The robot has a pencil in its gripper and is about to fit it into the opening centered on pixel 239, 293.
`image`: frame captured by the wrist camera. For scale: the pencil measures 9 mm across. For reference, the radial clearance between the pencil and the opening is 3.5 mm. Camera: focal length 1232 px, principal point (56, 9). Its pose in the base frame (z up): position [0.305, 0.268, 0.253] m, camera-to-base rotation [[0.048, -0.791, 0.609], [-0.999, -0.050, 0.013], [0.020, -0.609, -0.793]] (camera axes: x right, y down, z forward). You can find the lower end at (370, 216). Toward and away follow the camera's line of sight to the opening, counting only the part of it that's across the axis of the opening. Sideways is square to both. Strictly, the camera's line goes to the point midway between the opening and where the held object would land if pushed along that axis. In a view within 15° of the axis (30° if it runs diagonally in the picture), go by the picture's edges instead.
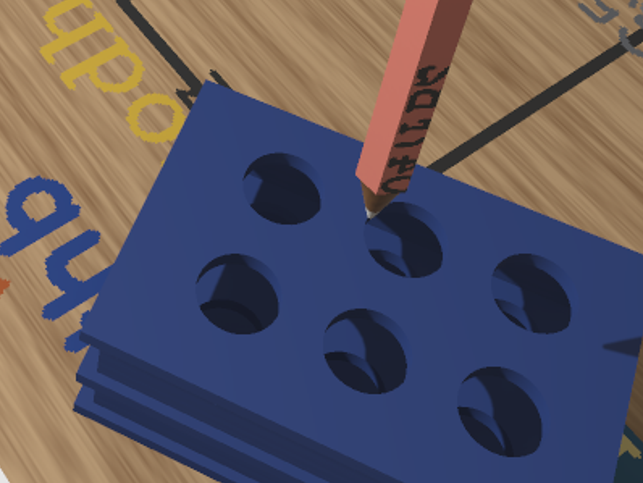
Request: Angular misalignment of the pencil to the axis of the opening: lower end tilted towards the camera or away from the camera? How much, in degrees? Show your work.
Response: If it were straight, the pencil would be seen about 32° from end-on
It's seen about 36° from end-on
Its top leans 36 - 32 = 4° away from the camera, so its lower end points towards the camera
So: 4° towards

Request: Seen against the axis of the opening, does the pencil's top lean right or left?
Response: Left

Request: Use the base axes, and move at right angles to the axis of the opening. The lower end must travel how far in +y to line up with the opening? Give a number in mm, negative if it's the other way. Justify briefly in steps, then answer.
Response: Move right ≈ -15.6 mm, along [-0.39, -0.92, 0.00]
Move away from the camera ≈ -2.9 mm, along [0.92, -0.39, 0.00]
y: -15.6 × -0.92 + -2.9 × -0.39 = 15.5 mm
So: 15.5

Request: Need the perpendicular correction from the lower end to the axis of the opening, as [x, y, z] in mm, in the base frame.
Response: [3.4, 15.4, 0.0]

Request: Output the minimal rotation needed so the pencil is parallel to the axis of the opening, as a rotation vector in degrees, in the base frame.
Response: [2, -6, 0]
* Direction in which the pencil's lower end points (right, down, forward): [0.00, 0.69, 0.73]
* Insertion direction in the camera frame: [-0.02, 0.61, 0.79]
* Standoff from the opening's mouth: 38.0 mm
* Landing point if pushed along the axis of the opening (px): (324, 315)
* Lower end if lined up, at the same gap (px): (271, 192)
